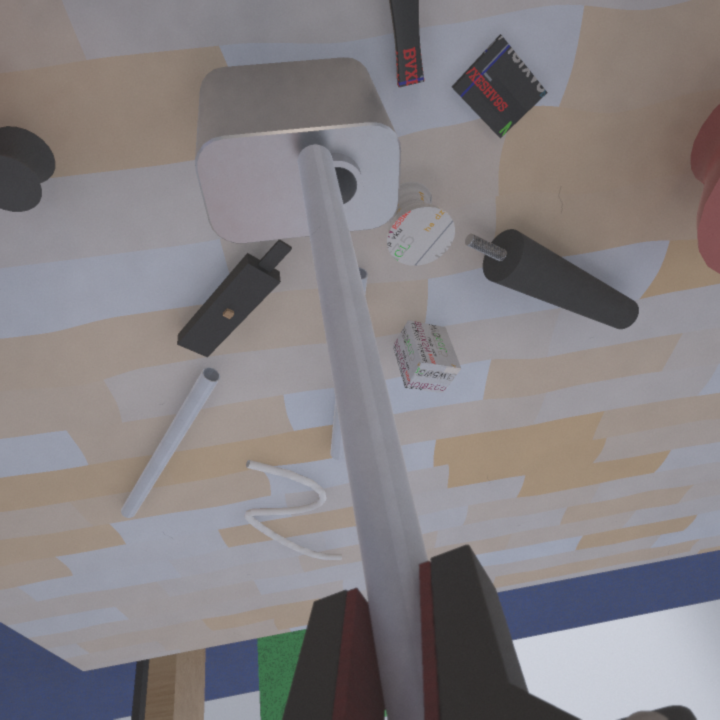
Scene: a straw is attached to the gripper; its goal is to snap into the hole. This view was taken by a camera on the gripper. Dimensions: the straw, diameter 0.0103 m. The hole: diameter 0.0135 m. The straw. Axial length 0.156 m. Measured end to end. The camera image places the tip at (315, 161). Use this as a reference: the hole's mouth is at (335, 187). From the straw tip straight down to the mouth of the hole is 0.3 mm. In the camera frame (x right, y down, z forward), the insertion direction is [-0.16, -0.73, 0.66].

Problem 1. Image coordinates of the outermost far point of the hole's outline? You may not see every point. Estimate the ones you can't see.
(340, 205)
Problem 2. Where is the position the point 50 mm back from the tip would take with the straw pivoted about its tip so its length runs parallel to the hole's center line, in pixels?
(338, 264)
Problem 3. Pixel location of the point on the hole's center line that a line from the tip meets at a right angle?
(336, 187)
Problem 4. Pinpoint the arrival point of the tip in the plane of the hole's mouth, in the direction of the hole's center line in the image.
(314, 160)
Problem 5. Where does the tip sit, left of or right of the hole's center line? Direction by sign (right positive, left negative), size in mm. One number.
-4
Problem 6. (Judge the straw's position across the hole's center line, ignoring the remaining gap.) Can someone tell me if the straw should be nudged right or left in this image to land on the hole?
It should be nudged right.
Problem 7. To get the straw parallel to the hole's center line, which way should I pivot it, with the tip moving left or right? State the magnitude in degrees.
Left, 1 degree
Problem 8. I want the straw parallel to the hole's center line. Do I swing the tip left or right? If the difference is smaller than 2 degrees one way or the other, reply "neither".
neither
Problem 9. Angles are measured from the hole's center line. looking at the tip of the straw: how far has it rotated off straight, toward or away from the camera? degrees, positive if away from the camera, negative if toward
-2°
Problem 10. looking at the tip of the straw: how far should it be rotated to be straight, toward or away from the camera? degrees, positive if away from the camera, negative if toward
+2°
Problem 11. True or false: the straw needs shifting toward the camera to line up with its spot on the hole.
False
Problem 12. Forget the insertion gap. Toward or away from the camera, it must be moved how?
Away from the camera
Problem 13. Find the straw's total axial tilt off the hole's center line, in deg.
2 degrees
